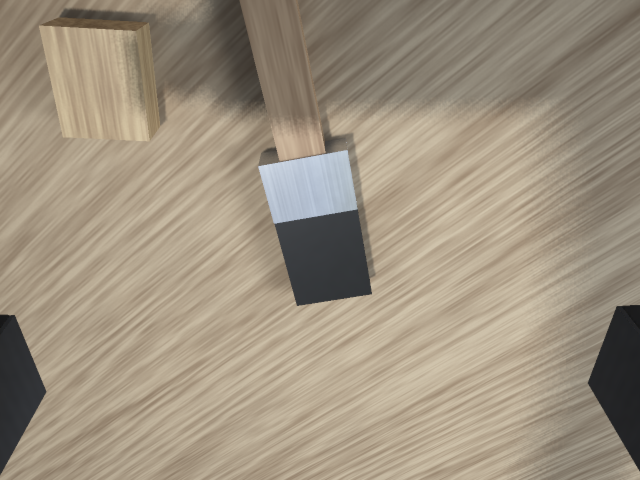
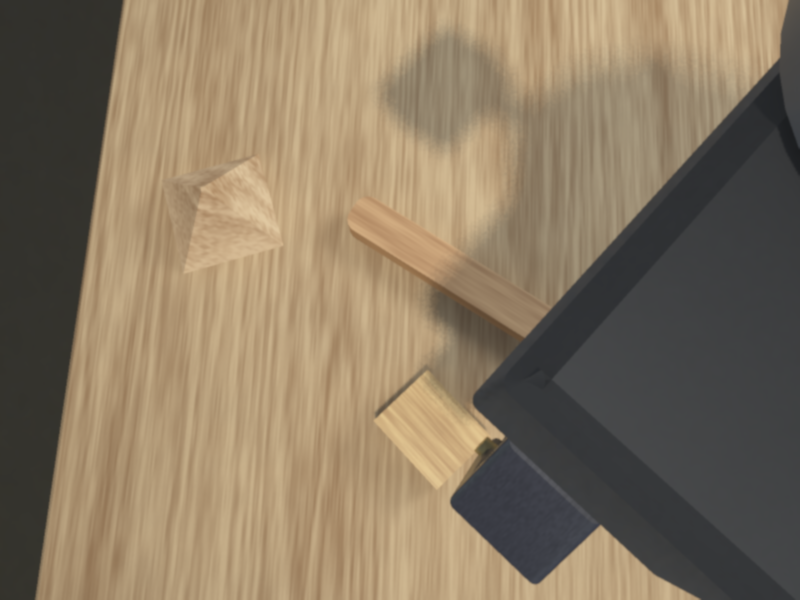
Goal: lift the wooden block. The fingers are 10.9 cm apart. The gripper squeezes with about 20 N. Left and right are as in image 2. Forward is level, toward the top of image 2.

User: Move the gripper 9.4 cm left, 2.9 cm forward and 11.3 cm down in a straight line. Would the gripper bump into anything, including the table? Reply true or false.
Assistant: false
